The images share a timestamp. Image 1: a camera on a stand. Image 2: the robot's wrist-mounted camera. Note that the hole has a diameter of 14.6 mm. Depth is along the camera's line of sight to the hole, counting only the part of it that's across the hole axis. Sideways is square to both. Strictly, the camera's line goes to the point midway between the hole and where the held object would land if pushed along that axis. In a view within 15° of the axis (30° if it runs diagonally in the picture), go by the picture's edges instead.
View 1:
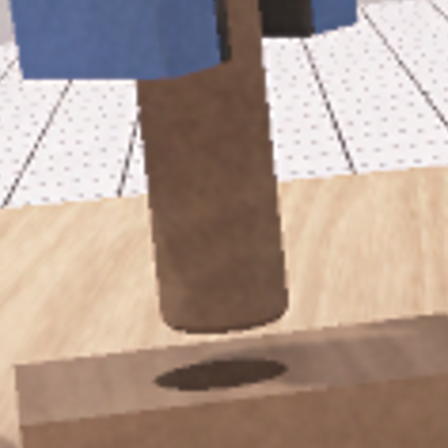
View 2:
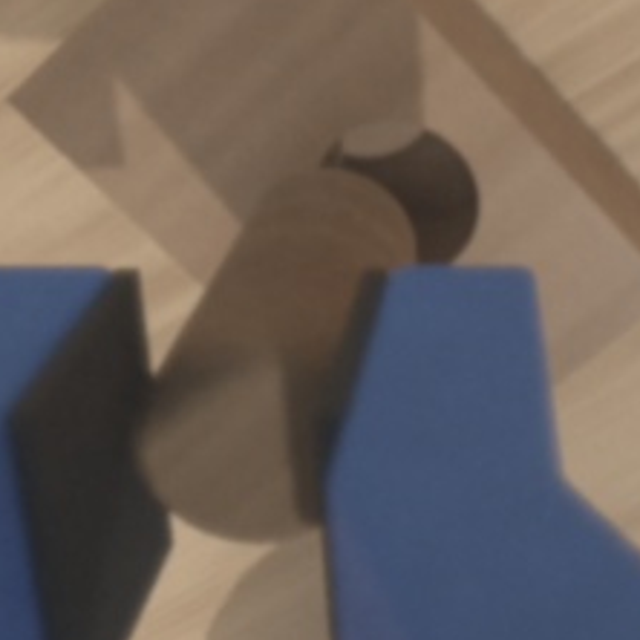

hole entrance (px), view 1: (220, 374)
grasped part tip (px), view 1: (225, 320)
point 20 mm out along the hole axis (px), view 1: (200, 193)
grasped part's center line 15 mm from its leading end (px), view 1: (211, 186)
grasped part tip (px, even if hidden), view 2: (332, 246)
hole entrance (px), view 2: (396, 202)
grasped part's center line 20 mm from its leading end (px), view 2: (291, 342)
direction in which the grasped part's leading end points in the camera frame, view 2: [0.00, -0.41, 0.91]
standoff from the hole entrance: 0.005 m
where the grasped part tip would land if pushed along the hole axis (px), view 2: (342, 225)
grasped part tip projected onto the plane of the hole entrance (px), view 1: (230, 363)

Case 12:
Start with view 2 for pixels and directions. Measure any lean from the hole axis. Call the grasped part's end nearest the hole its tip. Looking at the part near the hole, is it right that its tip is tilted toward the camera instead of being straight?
No

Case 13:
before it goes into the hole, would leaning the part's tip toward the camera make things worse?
no

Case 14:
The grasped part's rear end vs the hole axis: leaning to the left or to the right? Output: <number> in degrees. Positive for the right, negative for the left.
1

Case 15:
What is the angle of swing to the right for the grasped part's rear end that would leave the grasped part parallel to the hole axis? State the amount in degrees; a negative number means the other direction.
-1

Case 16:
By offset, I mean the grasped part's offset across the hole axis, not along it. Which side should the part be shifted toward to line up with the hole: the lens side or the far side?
the lens side

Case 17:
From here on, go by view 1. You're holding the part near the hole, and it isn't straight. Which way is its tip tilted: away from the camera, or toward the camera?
away

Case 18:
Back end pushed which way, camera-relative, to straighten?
Away from the camera.

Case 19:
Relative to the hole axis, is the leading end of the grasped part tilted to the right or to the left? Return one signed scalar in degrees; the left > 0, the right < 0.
0

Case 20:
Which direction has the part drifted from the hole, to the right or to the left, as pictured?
It has drifted to the right.
